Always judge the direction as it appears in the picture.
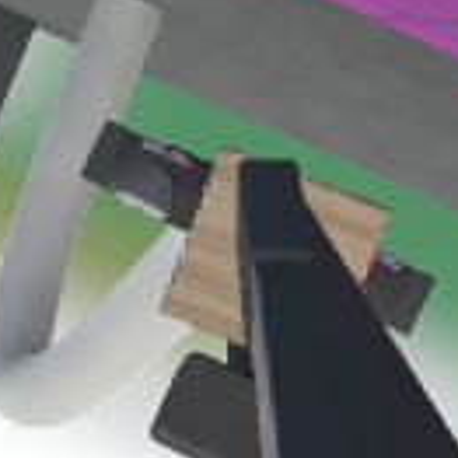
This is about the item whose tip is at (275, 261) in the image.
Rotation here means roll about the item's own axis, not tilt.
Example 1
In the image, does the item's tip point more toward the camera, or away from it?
toward

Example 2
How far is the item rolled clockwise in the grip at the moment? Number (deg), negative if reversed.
-5

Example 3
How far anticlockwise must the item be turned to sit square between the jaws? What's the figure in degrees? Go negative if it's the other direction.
-5
